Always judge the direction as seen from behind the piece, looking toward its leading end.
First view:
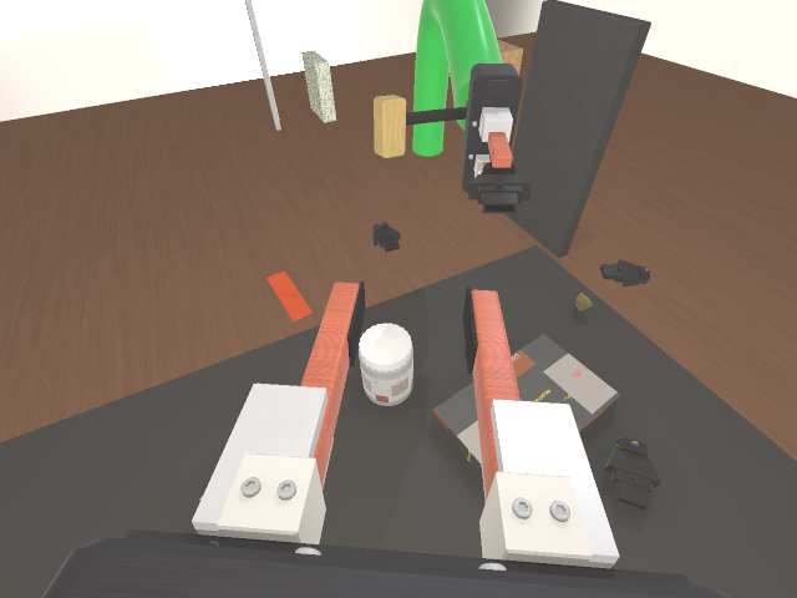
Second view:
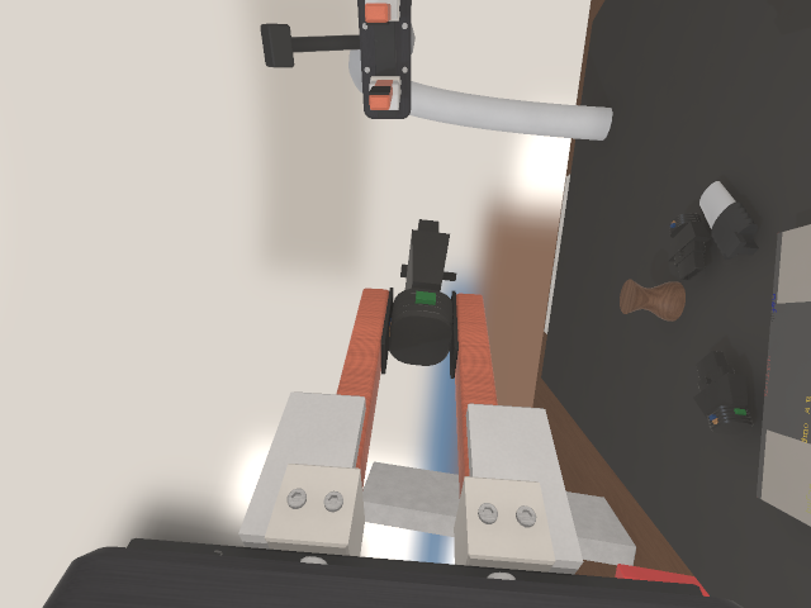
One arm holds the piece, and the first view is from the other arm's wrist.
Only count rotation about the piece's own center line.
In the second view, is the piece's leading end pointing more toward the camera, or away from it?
away
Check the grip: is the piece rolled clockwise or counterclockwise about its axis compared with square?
clockwise
